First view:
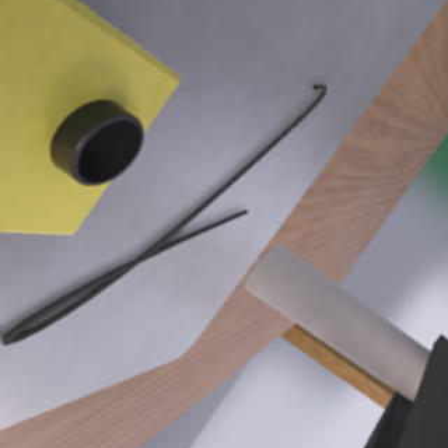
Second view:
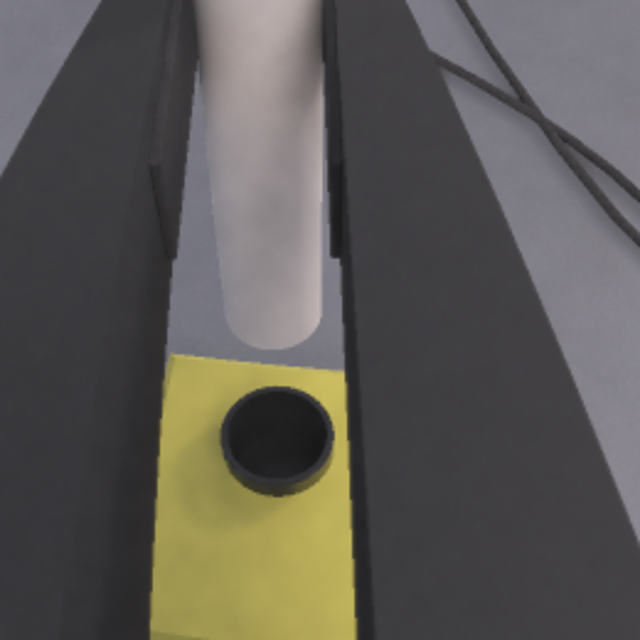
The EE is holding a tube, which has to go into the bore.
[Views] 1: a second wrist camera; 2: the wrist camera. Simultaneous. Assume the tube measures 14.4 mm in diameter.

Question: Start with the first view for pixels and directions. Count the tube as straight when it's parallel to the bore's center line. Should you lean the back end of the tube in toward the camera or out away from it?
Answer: toward
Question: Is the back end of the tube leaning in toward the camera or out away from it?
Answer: away
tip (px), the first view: [261, 265]
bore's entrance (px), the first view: [111, 152]
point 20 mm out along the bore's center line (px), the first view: [181, 202]
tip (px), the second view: [273, 310]
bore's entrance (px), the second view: [277, 434]
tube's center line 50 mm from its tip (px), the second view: [259, 51]
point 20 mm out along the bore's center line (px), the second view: [271, 388]
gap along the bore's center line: 44.4 mm
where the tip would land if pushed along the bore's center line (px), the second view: [284, 429]
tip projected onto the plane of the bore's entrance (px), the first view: [111, 157]
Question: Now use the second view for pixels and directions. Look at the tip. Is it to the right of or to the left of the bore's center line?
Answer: right
